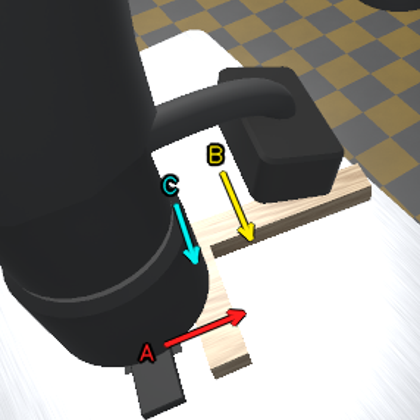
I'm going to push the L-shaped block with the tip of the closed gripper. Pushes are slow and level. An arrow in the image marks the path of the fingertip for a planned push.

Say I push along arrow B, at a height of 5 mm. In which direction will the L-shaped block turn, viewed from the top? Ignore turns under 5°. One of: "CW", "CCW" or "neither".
neither
